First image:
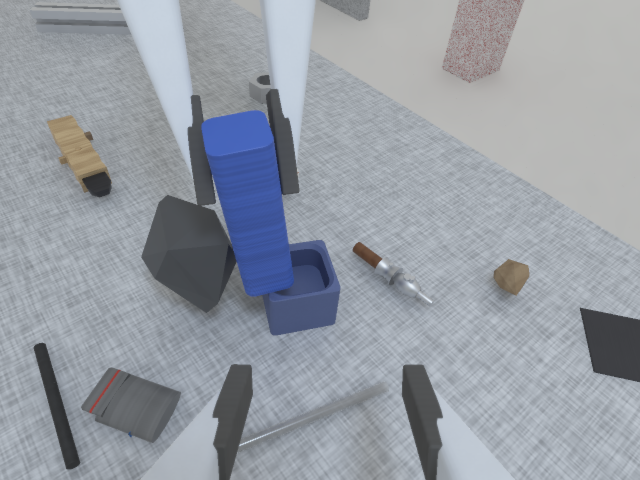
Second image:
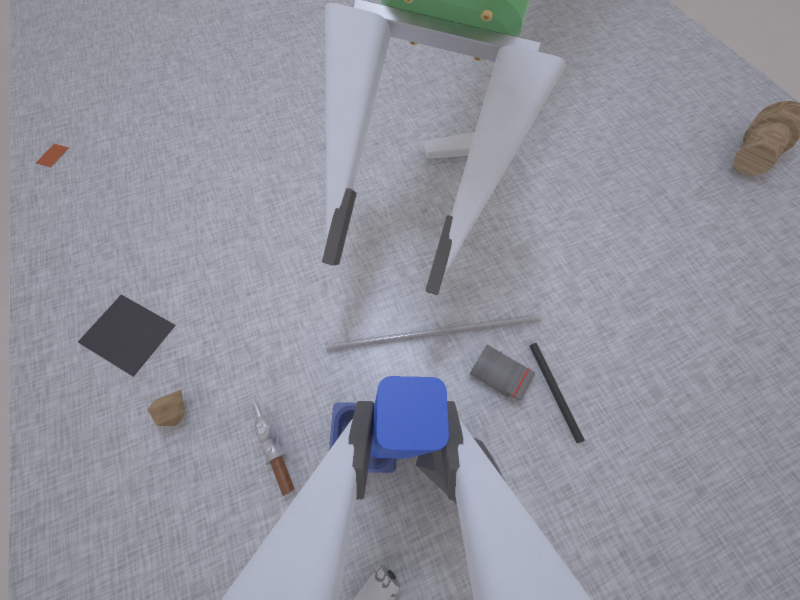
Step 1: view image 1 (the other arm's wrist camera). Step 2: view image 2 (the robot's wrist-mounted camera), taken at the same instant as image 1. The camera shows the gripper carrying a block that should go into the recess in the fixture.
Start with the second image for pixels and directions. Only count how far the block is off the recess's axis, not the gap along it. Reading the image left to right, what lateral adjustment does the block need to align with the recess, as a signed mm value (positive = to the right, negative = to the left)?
-15.6 mm

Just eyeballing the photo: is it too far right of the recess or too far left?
It's too far right.

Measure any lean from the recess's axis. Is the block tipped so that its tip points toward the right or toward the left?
Its tip points toward the left.

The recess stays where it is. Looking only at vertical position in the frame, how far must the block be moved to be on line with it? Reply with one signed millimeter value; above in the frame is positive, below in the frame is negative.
-1.0 mm

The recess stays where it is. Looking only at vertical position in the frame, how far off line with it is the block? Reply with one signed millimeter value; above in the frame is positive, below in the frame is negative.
+1.0 mm

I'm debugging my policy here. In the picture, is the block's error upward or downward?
Upward
